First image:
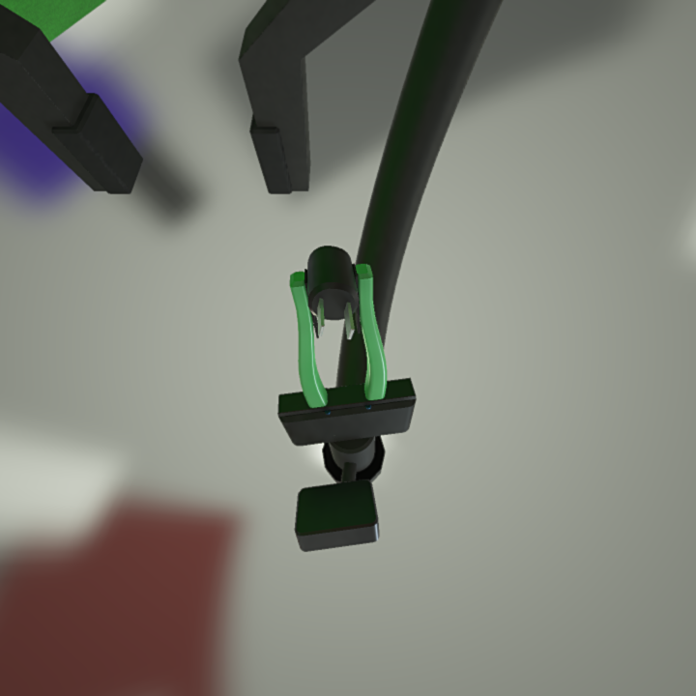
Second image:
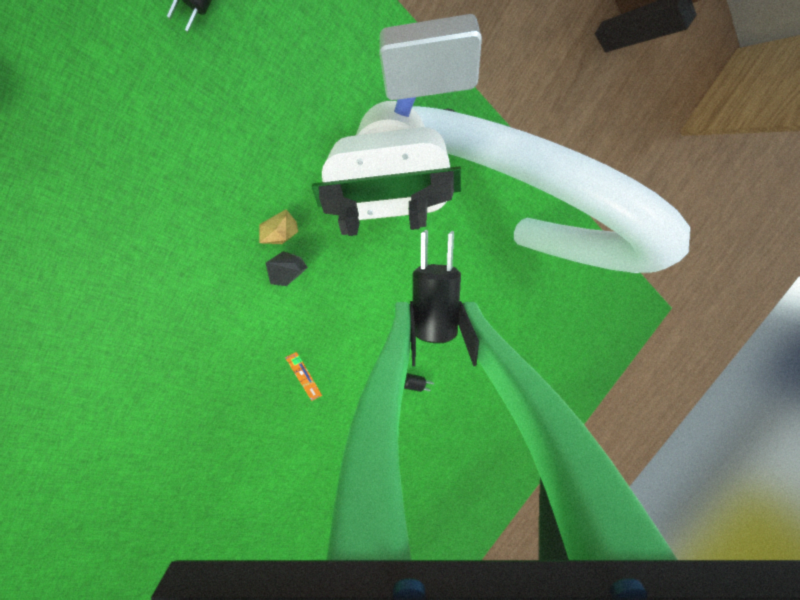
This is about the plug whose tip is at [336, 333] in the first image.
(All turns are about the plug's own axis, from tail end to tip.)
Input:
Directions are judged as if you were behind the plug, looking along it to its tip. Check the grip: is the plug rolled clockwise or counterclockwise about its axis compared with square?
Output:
counterclockwise
